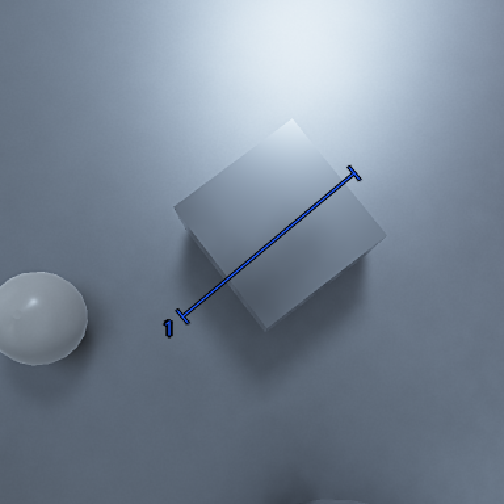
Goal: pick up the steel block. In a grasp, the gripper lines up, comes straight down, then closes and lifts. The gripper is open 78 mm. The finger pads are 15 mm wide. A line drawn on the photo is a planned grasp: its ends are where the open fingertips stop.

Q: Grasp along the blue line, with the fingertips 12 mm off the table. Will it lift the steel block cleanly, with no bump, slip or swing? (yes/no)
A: yes
